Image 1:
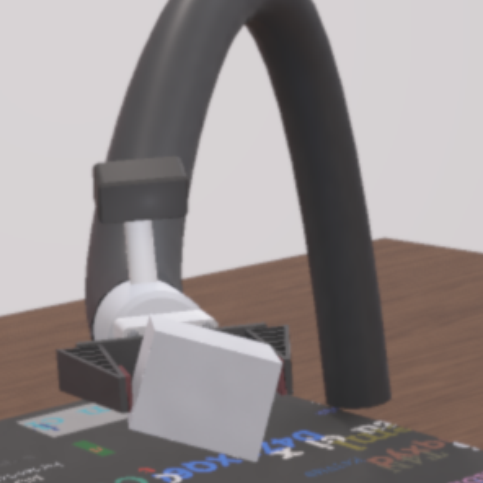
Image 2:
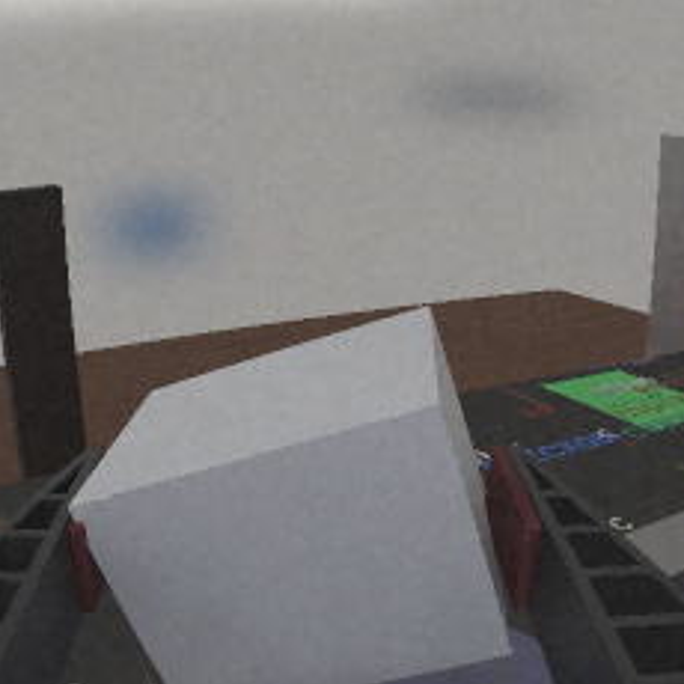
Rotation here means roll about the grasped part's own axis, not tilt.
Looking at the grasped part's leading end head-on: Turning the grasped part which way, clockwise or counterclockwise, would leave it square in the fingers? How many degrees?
Counterclockwise, 20 deg
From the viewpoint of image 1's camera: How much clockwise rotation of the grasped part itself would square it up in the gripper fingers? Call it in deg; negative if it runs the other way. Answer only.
-20
